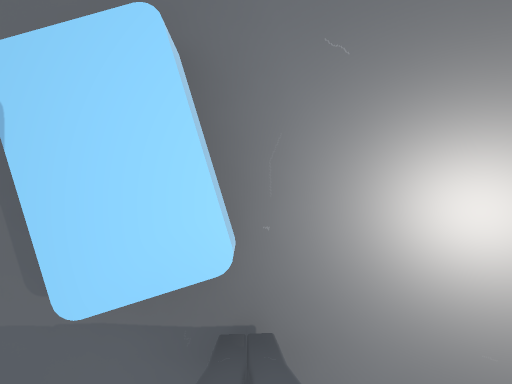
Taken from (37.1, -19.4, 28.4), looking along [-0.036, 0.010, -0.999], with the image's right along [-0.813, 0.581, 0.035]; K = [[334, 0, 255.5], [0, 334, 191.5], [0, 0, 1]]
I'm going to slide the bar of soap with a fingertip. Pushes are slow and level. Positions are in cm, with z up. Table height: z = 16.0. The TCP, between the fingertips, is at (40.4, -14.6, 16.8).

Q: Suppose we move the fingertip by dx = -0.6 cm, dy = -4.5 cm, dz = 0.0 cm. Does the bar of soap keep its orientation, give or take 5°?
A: Yes.
